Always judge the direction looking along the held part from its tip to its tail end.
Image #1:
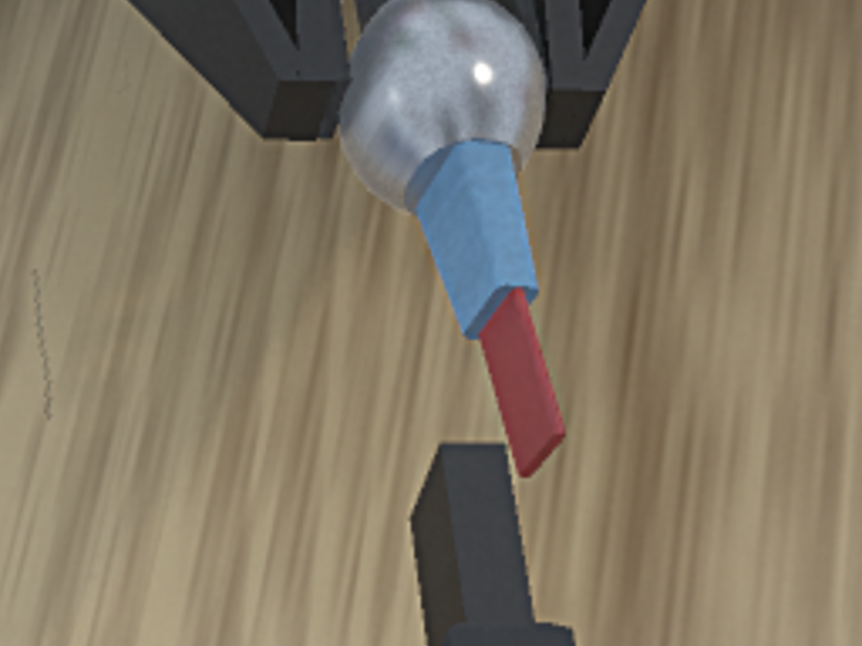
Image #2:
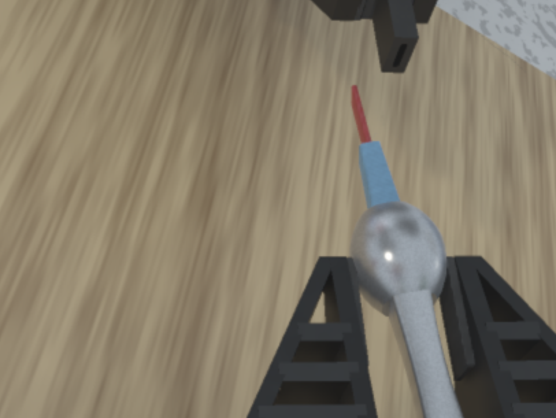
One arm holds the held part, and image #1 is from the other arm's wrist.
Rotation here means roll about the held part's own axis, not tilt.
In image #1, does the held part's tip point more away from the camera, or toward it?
toward
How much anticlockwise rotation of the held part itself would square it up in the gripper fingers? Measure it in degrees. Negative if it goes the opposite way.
11
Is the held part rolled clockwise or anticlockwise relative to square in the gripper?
clockwise
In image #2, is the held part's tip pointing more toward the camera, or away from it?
away
